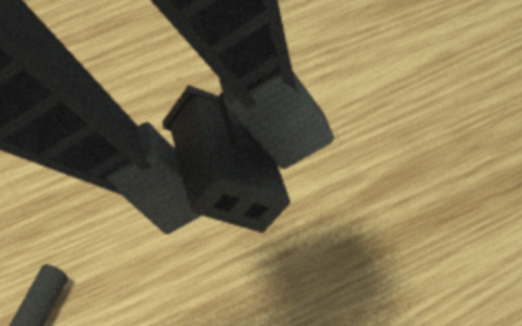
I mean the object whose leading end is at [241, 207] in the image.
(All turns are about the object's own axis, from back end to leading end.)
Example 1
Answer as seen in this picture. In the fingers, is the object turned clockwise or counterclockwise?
Counterclockwise
